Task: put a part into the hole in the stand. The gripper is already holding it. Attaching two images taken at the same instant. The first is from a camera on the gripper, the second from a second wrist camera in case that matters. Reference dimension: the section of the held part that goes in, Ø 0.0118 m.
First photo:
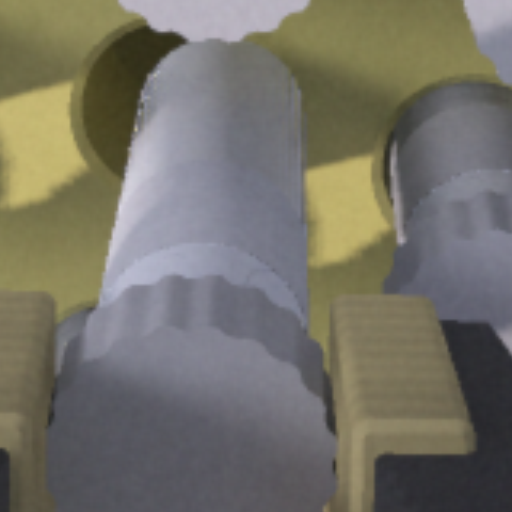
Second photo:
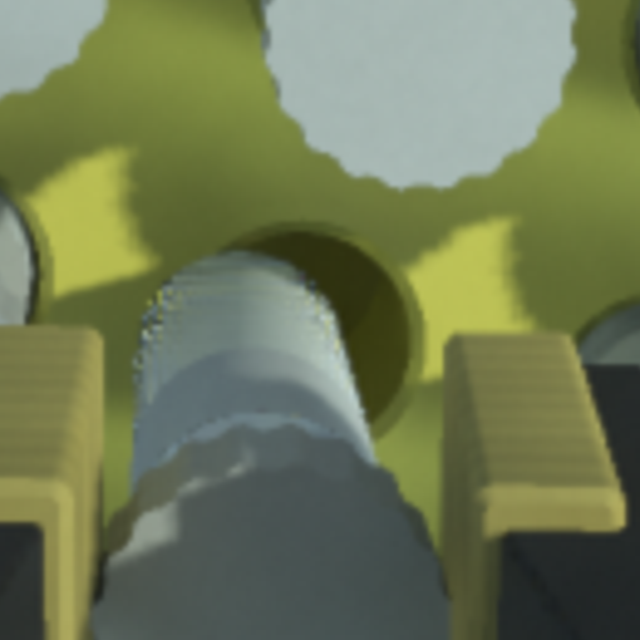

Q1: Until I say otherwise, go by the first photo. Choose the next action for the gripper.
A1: Move the part 3.6 mm left and 0.7 mm away from the camera. Then slide it straight in.
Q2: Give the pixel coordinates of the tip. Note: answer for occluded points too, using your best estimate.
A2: (222, 111)
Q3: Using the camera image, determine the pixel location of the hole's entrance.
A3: (170, 112)
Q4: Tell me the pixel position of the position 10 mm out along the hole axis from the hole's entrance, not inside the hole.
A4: (162, 158)
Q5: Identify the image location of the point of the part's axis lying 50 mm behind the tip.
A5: (193, 415)
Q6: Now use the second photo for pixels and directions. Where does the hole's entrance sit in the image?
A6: (301, 344)
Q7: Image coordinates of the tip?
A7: (238, 348)
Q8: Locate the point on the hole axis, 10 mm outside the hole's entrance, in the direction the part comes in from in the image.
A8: (310, 383)
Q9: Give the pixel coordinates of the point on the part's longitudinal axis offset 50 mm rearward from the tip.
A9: (268, 603)
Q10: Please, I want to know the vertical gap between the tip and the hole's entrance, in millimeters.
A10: 0.2 mm
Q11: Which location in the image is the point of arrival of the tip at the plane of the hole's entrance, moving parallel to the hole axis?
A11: (238, 347)
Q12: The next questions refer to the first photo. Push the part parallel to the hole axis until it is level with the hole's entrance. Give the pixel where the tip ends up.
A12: (222, 110)
